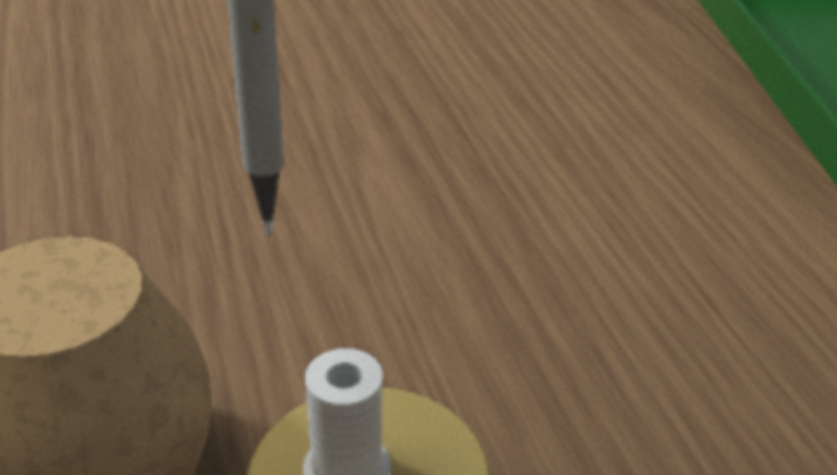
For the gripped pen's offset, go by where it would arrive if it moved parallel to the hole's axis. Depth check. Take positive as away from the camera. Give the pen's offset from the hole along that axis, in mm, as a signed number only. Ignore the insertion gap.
+3.7
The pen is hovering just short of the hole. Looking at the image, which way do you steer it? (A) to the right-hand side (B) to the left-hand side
A
